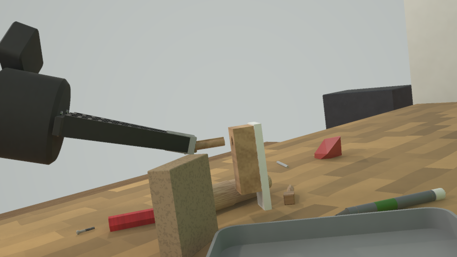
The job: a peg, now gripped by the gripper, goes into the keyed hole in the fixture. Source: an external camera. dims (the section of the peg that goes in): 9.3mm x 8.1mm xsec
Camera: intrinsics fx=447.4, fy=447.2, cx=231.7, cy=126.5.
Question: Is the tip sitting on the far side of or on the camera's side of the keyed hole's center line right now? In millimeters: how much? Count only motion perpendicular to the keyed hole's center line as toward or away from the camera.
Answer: Hard to tell from this view: somewhere between 12.0 mm to the camera's side and 11.0 mm to the far side. I'd look again from closer, or from another side.
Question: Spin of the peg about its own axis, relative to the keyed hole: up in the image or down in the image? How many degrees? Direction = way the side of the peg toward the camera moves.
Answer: Can't tell exactly from this view: probably between 45 degrees up and 8 degrees down. A closer look or another angle would help.
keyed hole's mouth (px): (232, 141)
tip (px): (224, 141)
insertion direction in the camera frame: [0.97, -0.15, 0.19]
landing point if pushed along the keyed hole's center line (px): (232, 140)
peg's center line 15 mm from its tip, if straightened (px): (210, 144)
